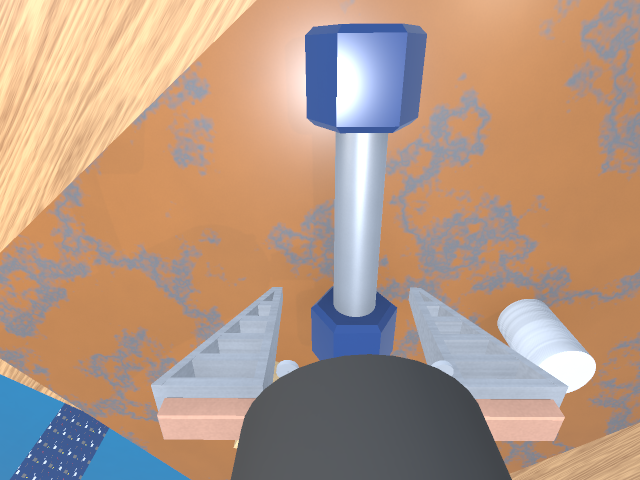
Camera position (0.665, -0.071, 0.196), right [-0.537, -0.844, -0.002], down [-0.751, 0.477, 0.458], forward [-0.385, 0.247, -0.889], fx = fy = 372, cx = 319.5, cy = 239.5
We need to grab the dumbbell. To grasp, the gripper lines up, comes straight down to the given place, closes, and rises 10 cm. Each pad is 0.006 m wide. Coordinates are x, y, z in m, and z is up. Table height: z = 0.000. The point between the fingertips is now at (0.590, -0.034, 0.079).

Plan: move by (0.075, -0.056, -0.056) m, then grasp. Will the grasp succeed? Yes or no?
No

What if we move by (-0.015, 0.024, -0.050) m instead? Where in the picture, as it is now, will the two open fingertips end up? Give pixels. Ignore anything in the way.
(270, 276) and (361, 276)

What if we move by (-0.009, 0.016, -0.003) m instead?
(263, 321) and (381, 322)

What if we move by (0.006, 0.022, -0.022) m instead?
(238, 275) and (348, 276)

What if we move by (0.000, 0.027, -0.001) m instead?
(226, 322) and (346, 322)
